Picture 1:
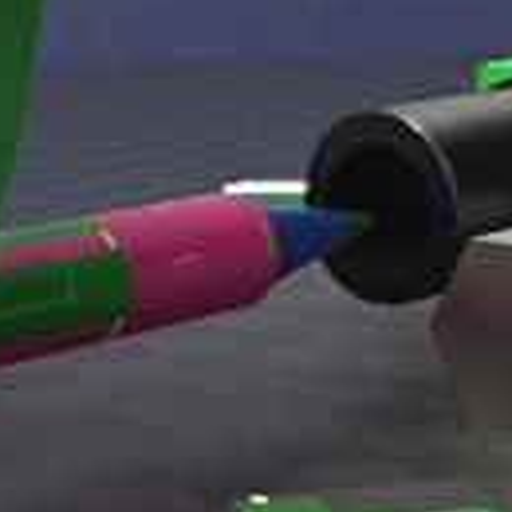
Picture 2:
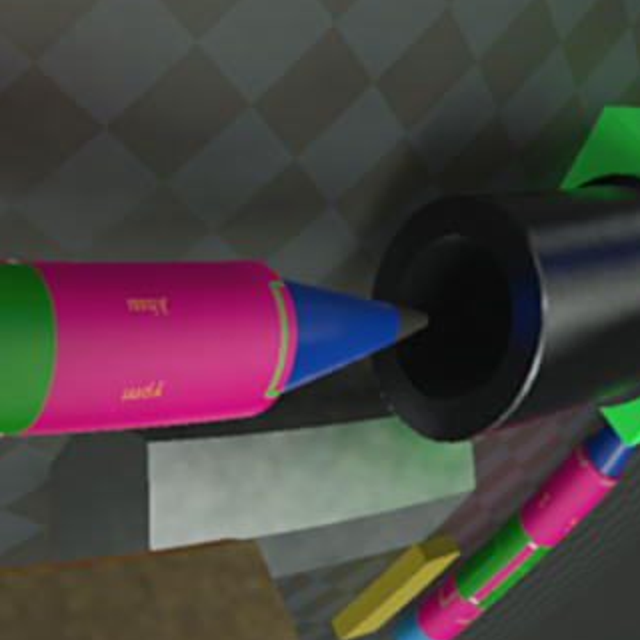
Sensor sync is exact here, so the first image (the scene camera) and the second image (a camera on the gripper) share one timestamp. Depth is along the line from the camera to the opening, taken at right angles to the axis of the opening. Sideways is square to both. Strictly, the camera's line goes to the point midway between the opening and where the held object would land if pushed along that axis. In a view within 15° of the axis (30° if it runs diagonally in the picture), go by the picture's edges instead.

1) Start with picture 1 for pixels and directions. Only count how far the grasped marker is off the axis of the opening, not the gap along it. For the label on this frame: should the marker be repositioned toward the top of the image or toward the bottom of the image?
Top
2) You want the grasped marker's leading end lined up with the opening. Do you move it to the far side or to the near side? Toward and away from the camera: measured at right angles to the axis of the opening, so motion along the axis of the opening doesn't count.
far side
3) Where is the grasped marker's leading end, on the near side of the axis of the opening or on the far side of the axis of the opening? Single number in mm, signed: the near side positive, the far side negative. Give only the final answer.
+0.6
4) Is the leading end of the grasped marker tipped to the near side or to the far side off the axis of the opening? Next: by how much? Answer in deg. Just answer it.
0 deg
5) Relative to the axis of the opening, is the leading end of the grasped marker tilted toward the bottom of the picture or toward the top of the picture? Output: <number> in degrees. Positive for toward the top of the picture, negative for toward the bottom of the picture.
0
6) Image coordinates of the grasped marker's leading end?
(368, 221)
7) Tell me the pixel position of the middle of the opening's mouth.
(378, 208)
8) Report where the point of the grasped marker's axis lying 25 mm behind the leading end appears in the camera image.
(270, 242)
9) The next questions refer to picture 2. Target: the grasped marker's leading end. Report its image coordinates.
(423, 319)
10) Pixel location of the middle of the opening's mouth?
(449, 319)
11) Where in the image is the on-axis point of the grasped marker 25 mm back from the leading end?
(295, 334)
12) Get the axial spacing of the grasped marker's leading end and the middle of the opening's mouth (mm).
3.9
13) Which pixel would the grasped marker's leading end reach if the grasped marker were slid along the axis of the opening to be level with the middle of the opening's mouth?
(440, 317)
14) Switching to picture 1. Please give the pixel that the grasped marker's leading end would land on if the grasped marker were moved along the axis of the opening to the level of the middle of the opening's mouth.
(382, 218)
